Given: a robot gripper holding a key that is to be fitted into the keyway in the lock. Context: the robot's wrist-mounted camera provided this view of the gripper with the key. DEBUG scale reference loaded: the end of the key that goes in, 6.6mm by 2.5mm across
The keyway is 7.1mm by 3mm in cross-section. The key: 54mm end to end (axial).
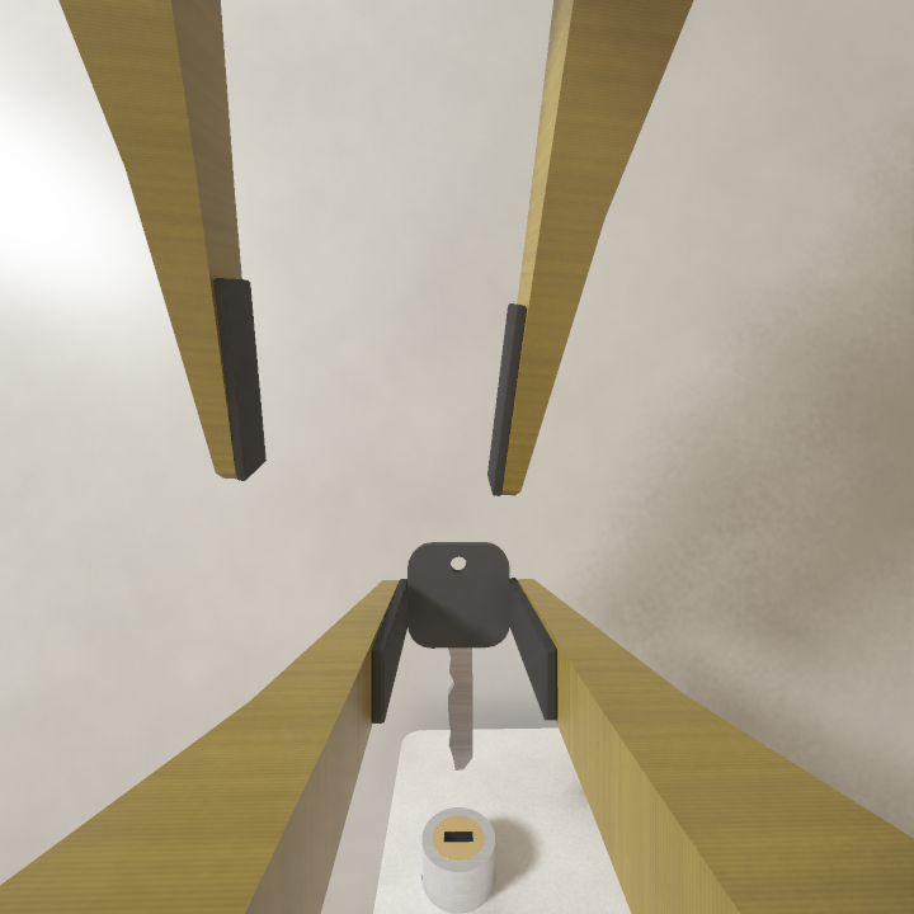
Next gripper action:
It's lined up and straight, so guide it straight in.
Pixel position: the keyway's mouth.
[458, 836]
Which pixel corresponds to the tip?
[459, 766]
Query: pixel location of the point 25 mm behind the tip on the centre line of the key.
[458, 663]
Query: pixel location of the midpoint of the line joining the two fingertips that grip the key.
[458, 600]
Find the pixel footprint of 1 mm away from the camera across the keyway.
3.6
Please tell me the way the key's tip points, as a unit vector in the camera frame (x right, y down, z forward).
[0.00, 1.00, -0.03]
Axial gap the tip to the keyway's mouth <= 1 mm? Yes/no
No
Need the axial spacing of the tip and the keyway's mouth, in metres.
0.0165
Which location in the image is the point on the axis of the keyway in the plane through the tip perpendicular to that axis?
[458, 767]
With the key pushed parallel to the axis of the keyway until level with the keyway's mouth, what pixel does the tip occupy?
[459, 835]
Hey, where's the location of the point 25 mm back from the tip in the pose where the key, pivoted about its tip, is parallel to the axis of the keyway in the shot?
[458, 663]
